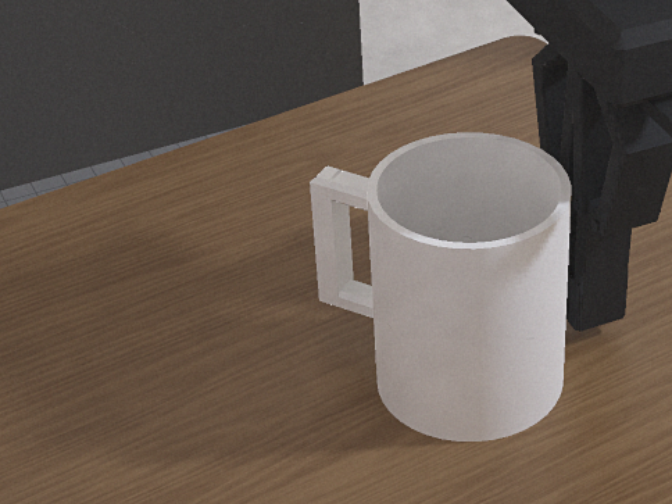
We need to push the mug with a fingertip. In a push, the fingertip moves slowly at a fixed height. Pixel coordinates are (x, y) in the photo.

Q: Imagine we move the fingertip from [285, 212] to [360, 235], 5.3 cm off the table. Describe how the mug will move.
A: It slides along with almost no turn.
